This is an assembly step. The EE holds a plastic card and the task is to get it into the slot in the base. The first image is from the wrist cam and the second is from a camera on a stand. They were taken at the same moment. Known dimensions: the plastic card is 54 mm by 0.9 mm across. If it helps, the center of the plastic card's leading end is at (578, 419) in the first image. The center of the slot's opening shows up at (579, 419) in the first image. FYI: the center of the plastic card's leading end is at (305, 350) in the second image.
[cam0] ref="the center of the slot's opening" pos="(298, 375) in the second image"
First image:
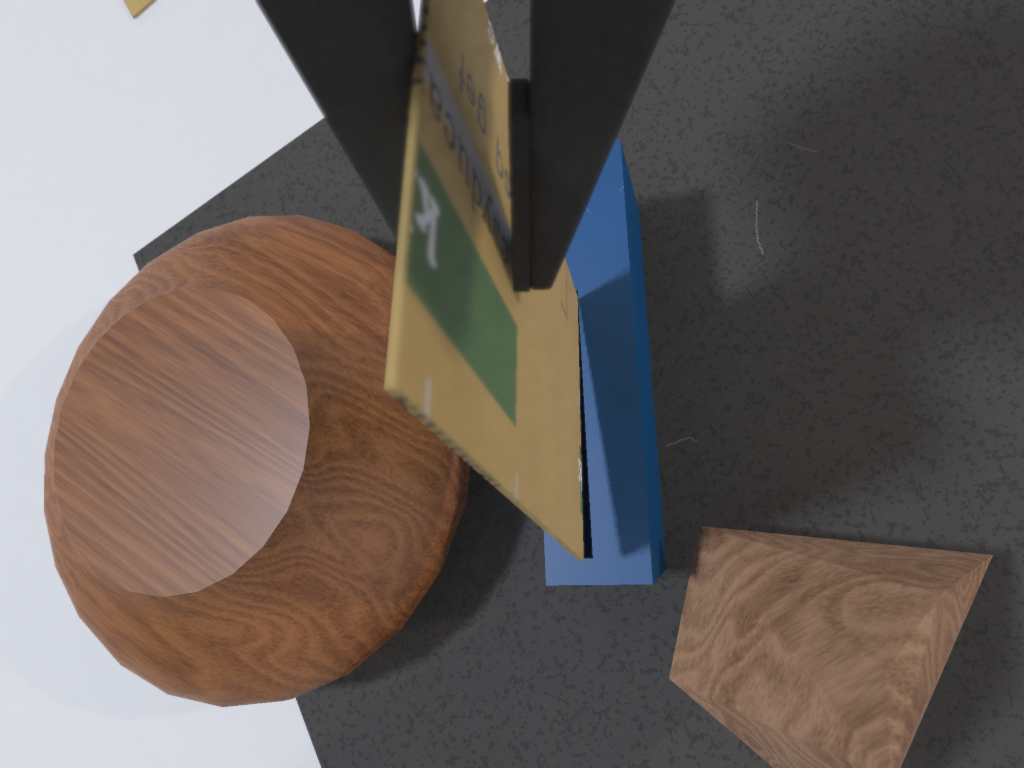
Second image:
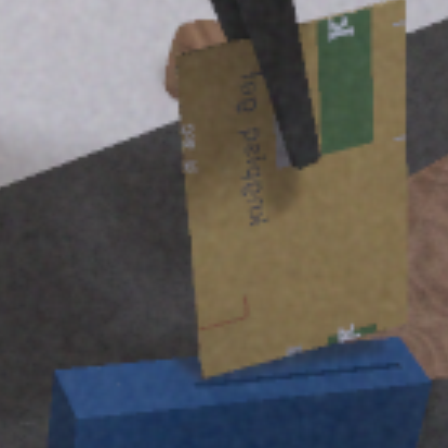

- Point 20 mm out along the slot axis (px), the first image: (558, 405)
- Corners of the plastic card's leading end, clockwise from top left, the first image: (573, 303), (577, 303), (583, 553), (578, 553)
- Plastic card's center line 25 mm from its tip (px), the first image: (554, 369)
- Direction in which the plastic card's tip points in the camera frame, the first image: [0.24, 0.37, 0.90]
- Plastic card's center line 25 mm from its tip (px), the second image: (301, 263)
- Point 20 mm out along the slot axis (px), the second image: (311, 306)
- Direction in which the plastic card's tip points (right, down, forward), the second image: [0.15, 0.74, 0.65]
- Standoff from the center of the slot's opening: 6.6 mm
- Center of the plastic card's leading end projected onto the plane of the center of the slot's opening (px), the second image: (300, 372)
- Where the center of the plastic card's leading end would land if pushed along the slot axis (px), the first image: (584, 423)
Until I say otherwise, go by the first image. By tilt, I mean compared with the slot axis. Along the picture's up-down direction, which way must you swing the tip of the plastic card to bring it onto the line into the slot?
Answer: Upward
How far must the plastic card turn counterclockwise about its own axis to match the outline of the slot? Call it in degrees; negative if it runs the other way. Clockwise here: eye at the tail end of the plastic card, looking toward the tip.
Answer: 0
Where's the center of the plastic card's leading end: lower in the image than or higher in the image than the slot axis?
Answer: Lower
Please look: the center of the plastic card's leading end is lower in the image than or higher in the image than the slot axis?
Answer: Lower
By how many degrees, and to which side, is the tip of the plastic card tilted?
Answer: 2° to the left
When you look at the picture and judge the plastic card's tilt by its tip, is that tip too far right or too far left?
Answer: The tip is too far left.
